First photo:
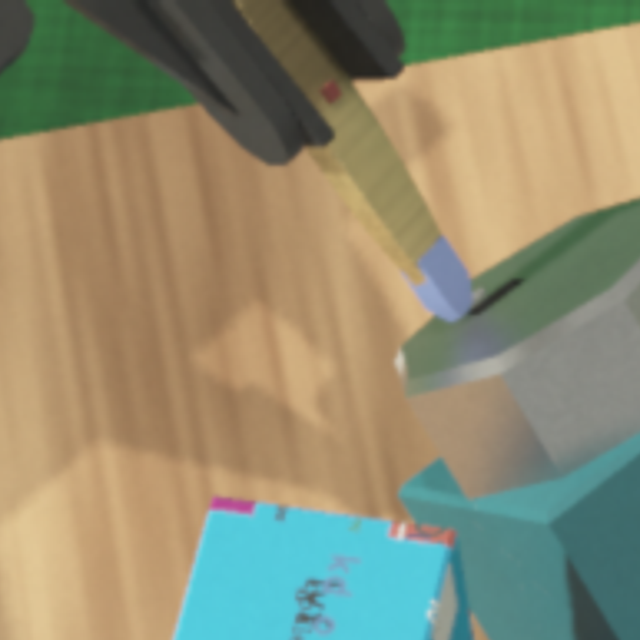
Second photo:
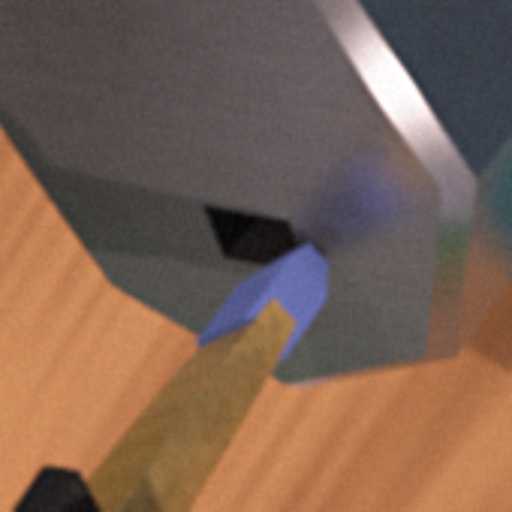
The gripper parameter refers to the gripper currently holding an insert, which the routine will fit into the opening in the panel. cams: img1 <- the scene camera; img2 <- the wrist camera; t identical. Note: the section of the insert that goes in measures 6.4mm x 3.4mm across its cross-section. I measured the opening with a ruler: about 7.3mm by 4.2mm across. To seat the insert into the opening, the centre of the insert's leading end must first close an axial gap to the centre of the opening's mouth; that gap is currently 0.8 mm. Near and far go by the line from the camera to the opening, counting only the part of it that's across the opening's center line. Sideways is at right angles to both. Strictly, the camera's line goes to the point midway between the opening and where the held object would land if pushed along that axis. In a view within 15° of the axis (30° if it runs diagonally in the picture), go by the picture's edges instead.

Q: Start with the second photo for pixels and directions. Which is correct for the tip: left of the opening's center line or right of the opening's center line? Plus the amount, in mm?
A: right, 3 mm
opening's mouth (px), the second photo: (255, 239)
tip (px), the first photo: (462, 312)
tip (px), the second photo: (304, 259)
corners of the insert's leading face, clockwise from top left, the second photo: (282, 256), (309, 242), (327, 262), (300, 276)
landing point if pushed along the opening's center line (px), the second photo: (311, 252)
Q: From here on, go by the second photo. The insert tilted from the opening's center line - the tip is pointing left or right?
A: left
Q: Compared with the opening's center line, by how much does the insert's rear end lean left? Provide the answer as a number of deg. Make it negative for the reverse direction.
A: -3.0
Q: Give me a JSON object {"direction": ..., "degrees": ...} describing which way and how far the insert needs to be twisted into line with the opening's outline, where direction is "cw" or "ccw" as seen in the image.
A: {"direction": "cw", "degrees": 30.0}
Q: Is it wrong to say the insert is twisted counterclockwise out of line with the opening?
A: No
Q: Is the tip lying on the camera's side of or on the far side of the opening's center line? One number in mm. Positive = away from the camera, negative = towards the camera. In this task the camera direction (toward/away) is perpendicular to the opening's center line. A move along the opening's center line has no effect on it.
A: -3
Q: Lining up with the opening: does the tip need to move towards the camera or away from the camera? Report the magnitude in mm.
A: away, 3 mm
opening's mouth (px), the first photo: (495, 296)
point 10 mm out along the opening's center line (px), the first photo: (453, 226)
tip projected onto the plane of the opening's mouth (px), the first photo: (465, 318)
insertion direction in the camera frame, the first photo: [0.48, 0.76, 0.42]
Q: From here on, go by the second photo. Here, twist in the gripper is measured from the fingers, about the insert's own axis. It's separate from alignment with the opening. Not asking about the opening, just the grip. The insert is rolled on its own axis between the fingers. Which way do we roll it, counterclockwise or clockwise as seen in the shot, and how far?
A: Clockwise, 30.3°
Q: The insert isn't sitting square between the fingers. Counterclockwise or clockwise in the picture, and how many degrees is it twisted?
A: Counterclockwise, 30.3°
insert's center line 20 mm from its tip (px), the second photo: (145, 481)
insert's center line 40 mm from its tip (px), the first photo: (271, 29)
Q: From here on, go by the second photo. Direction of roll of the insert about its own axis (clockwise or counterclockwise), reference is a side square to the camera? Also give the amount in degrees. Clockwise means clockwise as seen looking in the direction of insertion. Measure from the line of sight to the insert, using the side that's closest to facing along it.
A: clockwise, 15.0 degrees
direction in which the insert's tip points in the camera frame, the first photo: [0.53, 0.75, 0.40]
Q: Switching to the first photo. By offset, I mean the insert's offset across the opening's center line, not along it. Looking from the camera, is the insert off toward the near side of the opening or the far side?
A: Near side
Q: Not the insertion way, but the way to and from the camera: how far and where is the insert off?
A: 1 mm too close to the camera
